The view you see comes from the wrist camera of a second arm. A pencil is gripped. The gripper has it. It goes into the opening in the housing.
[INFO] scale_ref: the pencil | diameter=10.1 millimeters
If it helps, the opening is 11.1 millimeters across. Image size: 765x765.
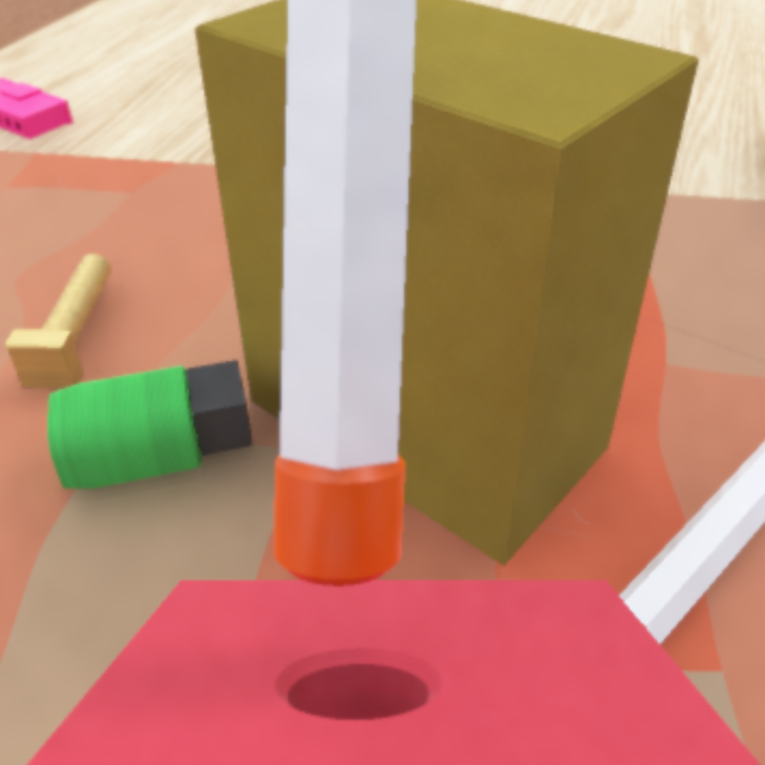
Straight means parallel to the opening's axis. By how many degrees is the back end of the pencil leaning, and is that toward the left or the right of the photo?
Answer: 2°, toward the right.
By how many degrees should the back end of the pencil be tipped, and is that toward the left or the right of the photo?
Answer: 2°, toward the left.
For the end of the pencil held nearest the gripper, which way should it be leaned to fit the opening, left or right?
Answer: left
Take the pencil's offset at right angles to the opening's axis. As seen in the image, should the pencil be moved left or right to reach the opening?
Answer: Right
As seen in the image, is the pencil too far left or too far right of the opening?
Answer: Too far left
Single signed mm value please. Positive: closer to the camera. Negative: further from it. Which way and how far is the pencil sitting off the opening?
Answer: -0.9
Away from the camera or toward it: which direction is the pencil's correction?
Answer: Toward the camera.
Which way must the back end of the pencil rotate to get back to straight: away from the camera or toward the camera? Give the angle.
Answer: Away from the camera, 8°
